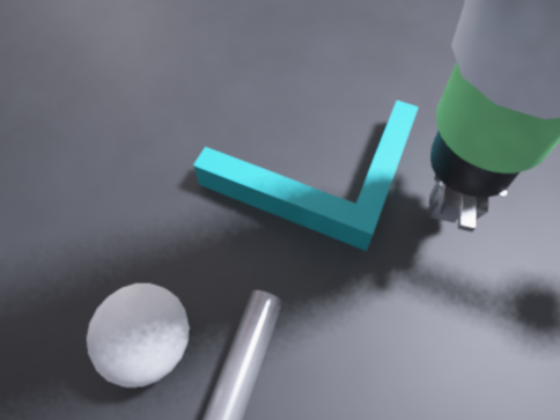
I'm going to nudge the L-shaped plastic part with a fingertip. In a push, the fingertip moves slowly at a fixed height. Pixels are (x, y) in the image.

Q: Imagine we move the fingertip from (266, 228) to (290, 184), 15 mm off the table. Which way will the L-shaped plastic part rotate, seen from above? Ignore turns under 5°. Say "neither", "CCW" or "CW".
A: CW
